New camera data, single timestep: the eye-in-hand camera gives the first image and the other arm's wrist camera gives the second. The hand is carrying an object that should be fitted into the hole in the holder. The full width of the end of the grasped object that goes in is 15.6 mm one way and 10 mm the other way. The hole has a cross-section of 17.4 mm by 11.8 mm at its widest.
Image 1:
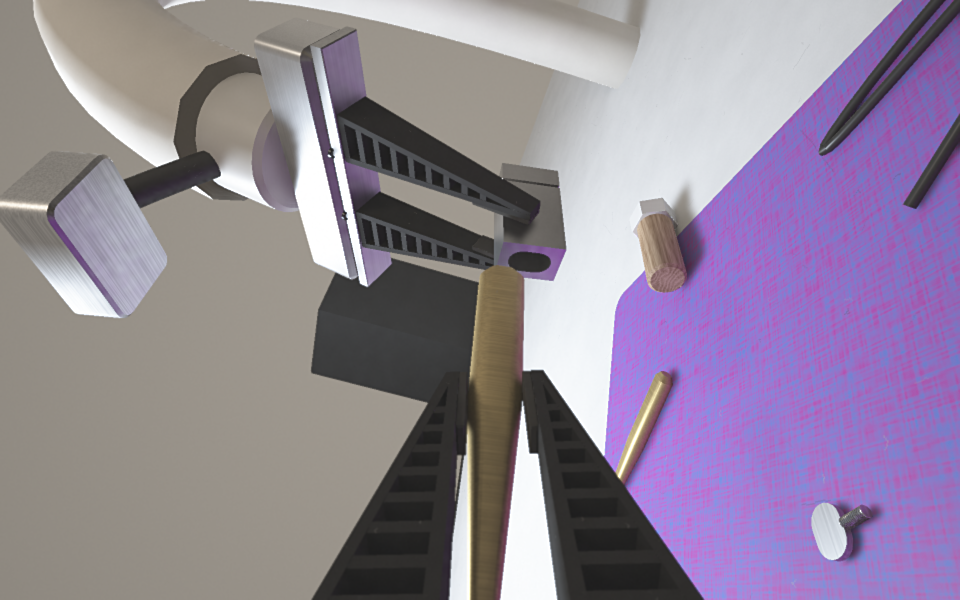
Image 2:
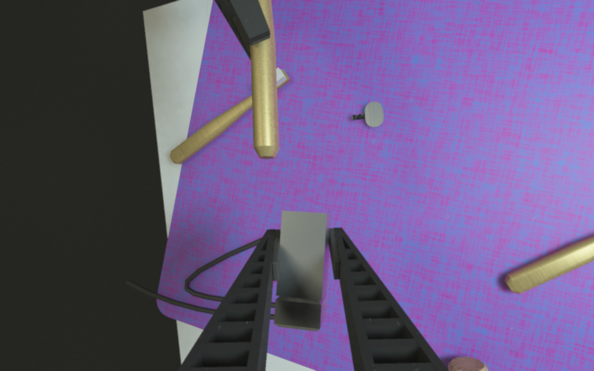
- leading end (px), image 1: [502, 272]
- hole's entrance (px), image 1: [529, 262]
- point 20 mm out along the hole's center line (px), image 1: [531, 301]
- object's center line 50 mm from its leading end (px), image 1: [495, 391]
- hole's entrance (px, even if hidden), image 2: [308, 213]
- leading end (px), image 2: [267, 157]
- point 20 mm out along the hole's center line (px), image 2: [311, 170]
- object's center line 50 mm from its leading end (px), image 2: [263, 47]
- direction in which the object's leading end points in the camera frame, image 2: [0.04, 1.00, -0.07]
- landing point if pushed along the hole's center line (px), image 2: [262, 209]
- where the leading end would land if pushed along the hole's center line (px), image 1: [501, 226]

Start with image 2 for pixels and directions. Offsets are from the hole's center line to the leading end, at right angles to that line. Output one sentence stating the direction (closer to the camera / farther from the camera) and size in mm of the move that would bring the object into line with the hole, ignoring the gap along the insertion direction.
Move it 11 mm farther from the camera.

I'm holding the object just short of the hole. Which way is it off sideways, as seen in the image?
Left.

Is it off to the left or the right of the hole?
left

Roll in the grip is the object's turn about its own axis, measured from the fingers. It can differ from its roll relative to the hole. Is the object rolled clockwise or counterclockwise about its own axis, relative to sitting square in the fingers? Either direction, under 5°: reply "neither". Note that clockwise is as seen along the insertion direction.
clockwise

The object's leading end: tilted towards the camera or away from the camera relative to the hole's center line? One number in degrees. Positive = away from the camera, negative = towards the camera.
2.8

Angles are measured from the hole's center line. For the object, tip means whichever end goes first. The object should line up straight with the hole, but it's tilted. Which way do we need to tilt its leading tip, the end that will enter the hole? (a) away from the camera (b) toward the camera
b

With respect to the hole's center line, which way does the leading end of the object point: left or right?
right

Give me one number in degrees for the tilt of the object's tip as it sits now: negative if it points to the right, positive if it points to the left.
-6.4°
